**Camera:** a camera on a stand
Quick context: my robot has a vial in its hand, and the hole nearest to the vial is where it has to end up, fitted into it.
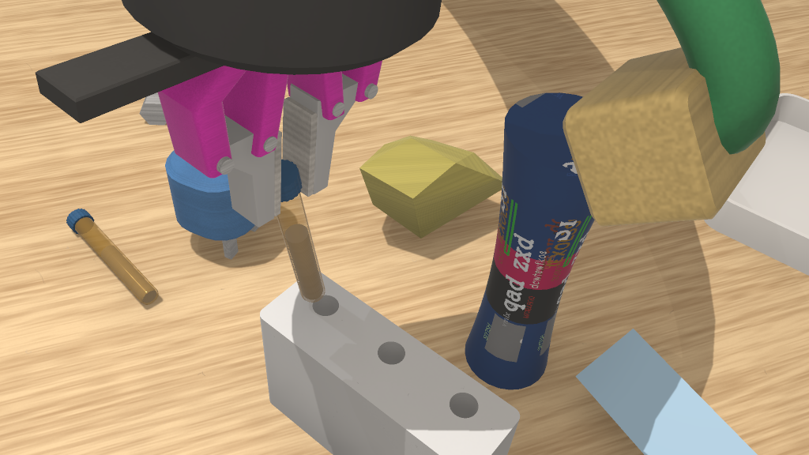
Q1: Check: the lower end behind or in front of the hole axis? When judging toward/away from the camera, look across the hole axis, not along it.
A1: behind

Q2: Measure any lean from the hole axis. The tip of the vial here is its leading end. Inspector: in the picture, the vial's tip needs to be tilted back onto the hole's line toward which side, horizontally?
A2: Left

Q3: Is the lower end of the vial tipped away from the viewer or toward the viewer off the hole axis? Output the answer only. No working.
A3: away

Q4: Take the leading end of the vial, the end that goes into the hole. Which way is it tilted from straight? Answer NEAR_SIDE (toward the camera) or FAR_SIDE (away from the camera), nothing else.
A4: FAR_SIDE

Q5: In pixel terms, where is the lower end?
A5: (313, 292)

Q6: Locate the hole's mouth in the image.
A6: (325, 305)

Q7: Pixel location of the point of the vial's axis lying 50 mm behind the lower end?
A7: (290, 213)

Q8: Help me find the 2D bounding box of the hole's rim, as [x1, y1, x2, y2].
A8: [312, 295, 338, 315]

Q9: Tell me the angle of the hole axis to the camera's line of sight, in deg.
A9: 38.2°

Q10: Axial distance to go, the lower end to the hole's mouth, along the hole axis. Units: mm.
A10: 6.1 mm

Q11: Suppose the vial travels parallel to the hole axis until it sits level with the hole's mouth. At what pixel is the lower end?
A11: (313, 302)

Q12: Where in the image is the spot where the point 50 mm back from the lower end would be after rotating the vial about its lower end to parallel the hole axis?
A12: (310, 197)

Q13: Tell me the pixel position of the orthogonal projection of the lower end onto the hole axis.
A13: (325, 295)
